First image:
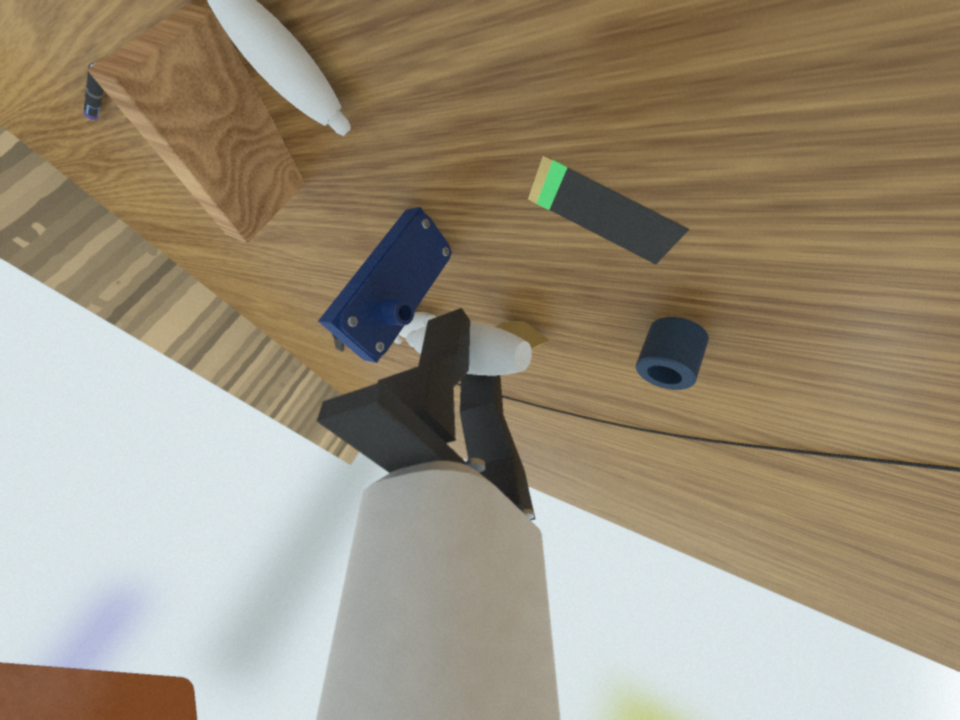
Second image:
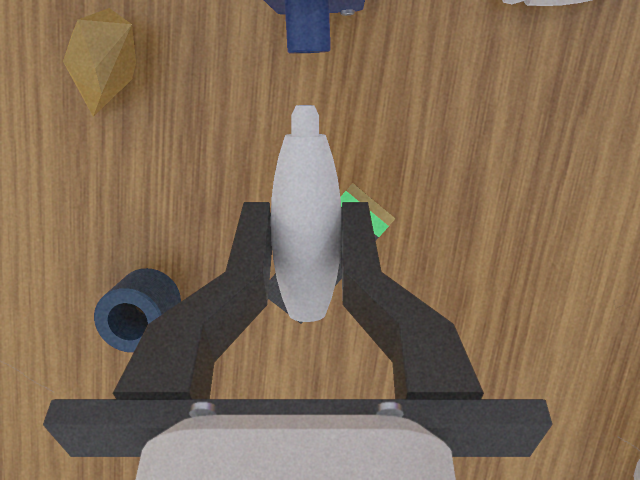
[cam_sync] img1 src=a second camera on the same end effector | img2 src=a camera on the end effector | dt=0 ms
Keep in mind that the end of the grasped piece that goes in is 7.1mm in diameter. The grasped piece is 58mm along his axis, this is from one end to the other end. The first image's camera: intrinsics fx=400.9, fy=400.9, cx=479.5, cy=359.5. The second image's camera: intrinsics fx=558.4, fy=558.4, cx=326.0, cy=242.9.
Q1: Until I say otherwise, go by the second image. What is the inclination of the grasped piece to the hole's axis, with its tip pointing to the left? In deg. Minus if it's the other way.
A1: -2.3
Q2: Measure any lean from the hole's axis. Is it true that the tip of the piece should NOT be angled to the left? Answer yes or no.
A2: no
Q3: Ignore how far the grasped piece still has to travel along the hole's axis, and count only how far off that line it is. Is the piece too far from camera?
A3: No
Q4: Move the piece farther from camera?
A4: Yes
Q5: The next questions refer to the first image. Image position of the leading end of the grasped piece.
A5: [410, 338]
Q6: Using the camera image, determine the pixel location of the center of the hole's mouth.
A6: [405, 312]
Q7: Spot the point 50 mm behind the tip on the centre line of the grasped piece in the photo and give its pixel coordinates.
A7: [504, 353]
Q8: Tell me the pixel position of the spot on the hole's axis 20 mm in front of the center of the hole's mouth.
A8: [434, 314]
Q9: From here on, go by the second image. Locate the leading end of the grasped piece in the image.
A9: [305, 105]
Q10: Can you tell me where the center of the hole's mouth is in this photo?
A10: [309, 52]
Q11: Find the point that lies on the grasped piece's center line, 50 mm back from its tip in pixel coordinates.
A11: [307, 288]
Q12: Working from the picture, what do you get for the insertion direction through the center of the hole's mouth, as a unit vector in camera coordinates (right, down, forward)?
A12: [-0.04, -0.96, -0.28]
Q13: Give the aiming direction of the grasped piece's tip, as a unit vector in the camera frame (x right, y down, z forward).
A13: [0.00, -0.96, -0.28]
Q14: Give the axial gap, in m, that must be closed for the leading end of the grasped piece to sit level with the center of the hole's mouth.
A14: 0.0134 m
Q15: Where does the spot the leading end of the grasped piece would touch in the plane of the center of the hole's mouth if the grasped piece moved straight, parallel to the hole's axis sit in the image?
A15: [302, 50]
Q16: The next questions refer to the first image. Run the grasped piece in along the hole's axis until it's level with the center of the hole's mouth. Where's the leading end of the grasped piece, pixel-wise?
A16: [391, 335]
